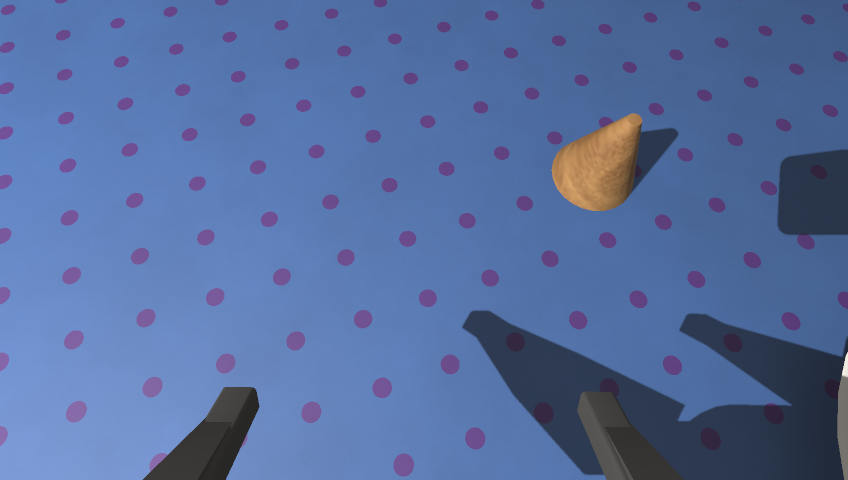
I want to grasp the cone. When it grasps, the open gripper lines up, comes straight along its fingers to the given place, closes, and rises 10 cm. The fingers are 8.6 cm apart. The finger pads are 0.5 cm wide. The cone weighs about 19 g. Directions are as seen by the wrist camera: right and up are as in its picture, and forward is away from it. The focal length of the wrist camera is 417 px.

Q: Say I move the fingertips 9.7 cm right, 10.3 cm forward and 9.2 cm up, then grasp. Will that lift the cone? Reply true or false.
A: true

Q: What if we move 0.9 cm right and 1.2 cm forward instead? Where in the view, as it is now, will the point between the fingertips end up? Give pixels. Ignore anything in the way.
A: (450, 384)

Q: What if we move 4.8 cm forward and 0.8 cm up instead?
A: (420, 331)

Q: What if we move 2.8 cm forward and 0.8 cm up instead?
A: (419, 343)

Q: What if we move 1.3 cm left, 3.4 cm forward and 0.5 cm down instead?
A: (381, 378)

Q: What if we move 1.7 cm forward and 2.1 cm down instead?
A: (419, 444)

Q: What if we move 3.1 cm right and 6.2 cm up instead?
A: (533, 167)

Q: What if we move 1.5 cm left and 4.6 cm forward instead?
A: (379, 352)

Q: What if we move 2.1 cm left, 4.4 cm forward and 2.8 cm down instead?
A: (364, 428)
